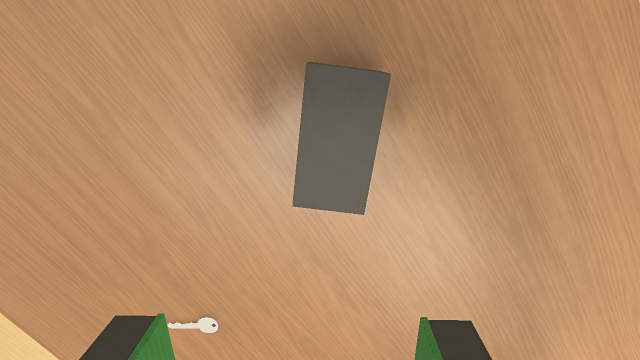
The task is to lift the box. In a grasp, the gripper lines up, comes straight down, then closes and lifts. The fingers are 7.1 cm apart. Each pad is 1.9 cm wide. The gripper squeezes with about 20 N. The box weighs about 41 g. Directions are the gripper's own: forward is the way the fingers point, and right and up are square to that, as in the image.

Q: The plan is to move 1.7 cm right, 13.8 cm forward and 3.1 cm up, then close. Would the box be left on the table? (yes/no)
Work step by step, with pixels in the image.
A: Open fingertips: (285, 129) and (393, 129)
Their height above the table: 1.9 cm
Way in: clear.
The fingers overlap it by 1.9 cm from their tips.
Width at the pads: 4.9 cm
Once gripped, the pads press on it about 5° from head-on.
Weight: about 41 g
Center of mass: (336, 138), 0.6 cm horizontally from the middle of where it's gripped
The pads can hold that.
Answer: no

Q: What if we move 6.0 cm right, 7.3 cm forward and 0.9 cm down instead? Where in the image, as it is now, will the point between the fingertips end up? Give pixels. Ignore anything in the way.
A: (425, 234)

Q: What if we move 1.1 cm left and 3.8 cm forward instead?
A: (276, 260)
